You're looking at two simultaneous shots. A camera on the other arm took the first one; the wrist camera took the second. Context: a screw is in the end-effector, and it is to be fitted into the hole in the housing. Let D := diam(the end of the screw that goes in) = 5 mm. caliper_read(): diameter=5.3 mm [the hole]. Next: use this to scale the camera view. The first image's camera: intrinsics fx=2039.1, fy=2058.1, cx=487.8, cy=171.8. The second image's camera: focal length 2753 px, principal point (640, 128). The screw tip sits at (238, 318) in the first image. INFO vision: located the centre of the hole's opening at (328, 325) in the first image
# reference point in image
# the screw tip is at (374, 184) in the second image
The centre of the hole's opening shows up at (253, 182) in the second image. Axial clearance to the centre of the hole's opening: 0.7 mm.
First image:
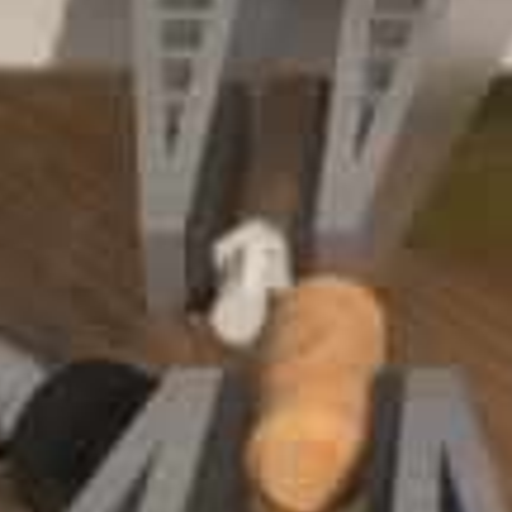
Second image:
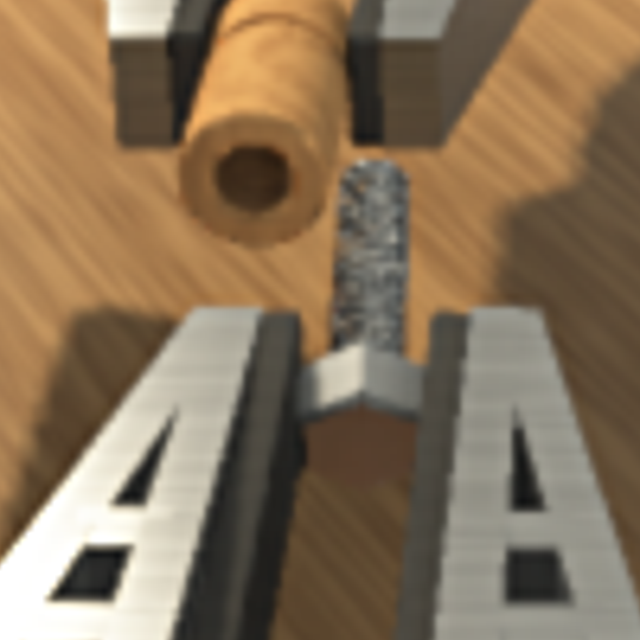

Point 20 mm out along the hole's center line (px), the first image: (342, 225)
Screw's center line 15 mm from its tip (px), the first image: (250, 277)
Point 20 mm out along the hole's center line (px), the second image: (214, 337)
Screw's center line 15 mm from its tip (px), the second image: (367, 343)
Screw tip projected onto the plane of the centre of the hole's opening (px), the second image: (375, 179)
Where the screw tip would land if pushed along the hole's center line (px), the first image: (237, 322)

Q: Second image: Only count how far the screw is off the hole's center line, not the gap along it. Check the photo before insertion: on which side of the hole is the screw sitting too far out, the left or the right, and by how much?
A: The right, 8 mm

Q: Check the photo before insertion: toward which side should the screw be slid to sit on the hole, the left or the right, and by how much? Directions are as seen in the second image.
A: The left, 8 mm

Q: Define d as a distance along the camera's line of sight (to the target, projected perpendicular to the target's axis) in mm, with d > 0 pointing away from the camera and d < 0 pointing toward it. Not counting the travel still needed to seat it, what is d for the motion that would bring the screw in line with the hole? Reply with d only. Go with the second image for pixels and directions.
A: 2

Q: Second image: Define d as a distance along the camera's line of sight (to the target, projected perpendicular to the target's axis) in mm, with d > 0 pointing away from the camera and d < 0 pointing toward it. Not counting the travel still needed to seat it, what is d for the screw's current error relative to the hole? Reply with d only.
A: -2

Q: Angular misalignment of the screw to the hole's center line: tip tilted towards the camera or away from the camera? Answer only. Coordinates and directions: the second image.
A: Towards

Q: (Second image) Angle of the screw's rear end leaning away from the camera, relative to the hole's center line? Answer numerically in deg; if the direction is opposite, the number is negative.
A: 13

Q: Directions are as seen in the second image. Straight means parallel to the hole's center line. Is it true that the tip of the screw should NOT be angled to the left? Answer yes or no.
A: yes

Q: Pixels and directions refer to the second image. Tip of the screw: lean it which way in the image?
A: Right

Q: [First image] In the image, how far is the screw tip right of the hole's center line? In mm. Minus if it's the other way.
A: -8
